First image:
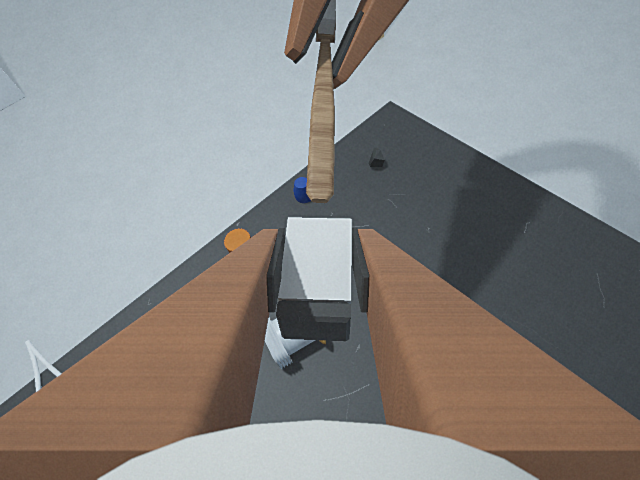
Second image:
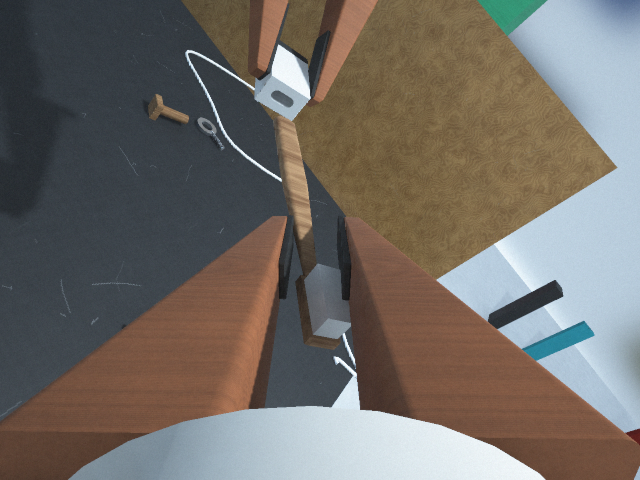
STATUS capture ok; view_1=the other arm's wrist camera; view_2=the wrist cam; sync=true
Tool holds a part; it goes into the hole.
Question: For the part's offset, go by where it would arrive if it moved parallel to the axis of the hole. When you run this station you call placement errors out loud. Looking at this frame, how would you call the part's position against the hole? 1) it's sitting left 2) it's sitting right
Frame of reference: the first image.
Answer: 1
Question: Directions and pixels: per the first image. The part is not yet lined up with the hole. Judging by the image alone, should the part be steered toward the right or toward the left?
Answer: Toward the right
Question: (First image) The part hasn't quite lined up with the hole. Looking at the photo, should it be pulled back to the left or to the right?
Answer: It should be pulled back to the right.
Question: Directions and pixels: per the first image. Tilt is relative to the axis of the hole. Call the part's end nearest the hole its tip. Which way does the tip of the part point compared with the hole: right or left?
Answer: Right
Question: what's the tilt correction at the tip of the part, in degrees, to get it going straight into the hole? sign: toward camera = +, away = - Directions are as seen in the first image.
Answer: +8°
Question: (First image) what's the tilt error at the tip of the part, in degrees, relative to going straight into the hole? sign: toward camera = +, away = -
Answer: -8°
